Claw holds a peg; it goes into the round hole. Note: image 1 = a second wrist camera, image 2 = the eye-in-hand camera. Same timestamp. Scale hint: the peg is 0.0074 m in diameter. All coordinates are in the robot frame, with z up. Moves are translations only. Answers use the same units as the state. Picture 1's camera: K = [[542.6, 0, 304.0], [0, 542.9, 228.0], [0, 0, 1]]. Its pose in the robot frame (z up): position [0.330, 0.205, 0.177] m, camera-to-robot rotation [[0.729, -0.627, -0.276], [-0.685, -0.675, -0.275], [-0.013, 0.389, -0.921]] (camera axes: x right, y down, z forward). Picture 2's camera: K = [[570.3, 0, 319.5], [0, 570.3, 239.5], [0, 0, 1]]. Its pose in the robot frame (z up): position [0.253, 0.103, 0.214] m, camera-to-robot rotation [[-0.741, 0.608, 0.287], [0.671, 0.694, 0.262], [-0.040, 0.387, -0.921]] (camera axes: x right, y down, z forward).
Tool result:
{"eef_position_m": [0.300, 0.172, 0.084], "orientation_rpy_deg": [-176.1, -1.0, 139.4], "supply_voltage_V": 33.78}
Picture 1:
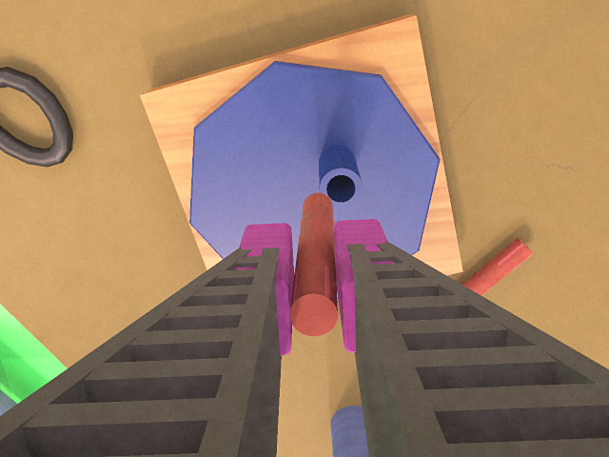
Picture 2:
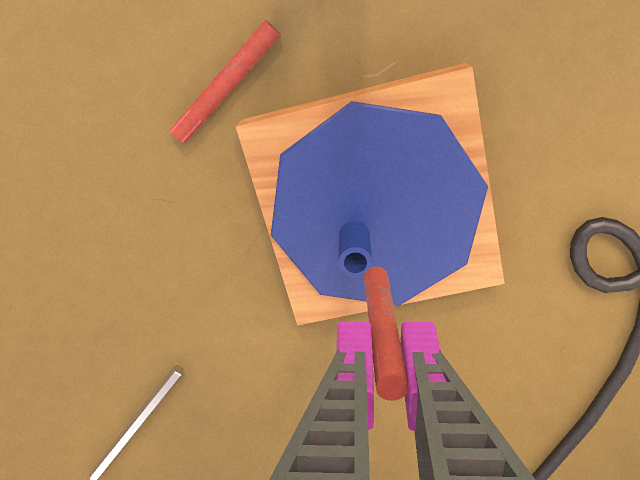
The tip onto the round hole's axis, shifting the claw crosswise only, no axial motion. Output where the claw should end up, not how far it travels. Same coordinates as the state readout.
[0.305, 0.168, 0.084]

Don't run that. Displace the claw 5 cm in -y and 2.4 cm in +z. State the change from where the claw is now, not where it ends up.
[0.000, -0.050, 0.024]

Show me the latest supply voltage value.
33.78 V
